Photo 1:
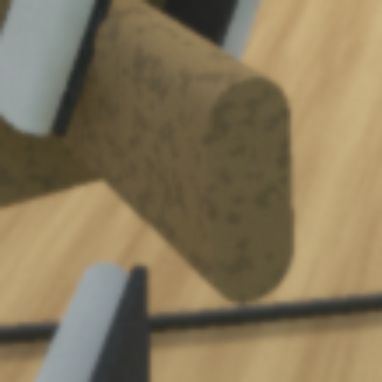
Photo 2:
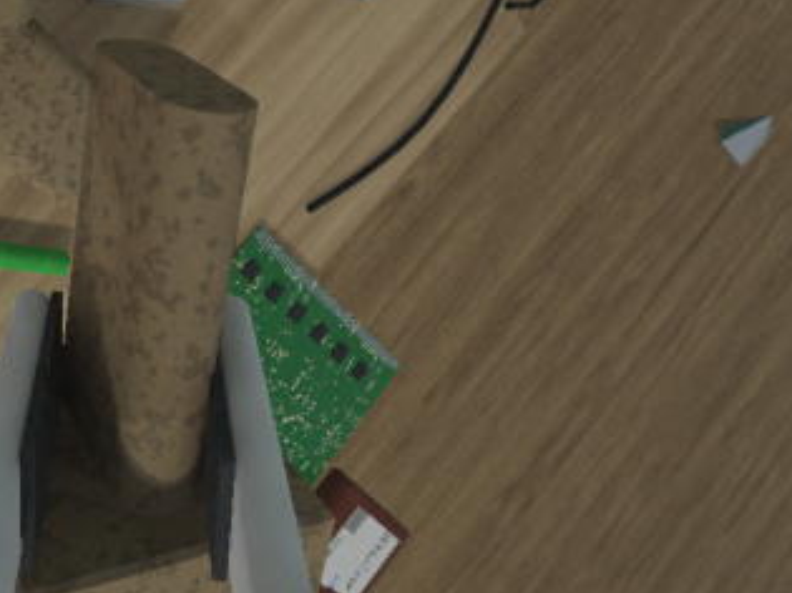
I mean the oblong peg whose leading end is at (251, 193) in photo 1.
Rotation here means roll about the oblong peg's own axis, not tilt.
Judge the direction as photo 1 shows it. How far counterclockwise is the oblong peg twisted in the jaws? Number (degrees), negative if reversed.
25

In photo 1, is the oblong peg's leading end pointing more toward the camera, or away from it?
toward

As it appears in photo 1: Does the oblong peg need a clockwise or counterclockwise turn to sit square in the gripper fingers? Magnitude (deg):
25 degrees clockwise

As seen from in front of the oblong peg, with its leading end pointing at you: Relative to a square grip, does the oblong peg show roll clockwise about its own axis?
no

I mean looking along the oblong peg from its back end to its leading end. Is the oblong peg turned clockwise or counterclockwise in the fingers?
clockwise
